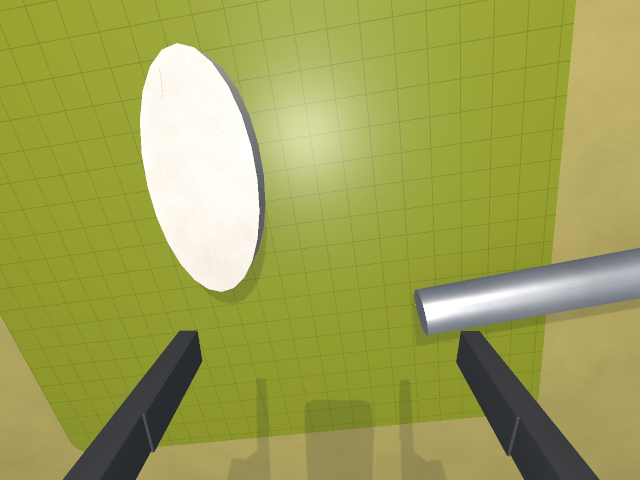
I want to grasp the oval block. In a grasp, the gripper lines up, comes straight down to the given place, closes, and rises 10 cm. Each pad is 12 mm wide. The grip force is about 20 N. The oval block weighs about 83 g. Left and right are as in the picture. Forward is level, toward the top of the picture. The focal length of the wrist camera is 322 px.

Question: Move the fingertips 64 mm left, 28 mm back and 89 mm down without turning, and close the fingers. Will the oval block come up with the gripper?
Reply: No

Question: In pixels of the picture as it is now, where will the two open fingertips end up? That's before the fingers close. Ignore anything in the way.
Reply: [156, 289] and [289, 289]

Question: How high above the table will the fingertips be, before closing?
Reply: 4 mm
